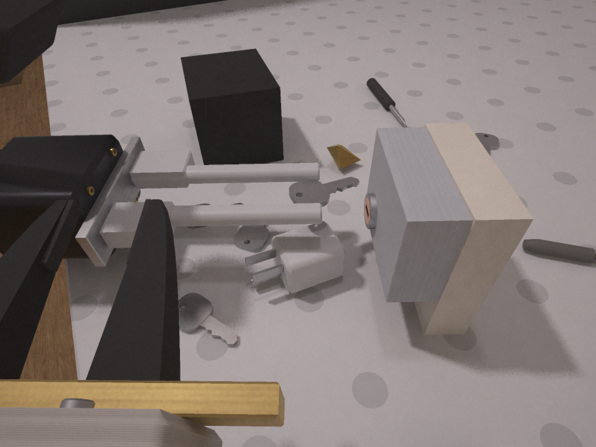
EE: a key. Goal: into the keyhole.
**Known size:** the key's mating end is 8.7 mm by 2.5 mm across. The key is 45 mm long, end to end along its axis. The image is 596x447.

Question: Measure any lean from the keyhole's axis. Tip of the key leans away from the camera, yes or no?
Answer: Yes
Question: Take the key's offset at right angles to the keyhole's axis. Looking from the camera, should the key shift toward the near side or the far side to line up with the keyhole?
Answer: Near side
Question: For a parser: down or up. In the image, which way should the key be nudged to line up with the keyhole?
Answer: down
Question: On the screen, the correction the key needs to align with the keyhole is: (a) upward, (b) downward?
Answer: (b) downward
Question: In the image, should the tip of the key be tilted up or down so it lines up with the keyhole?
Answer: down
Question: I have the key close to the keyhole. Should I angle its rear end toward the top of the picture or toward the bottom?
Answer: Top
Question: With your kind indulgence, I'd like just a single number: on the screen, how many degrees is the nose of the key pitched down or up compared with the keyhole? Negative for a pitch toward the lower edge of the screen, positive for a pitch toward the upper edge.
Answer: +13°
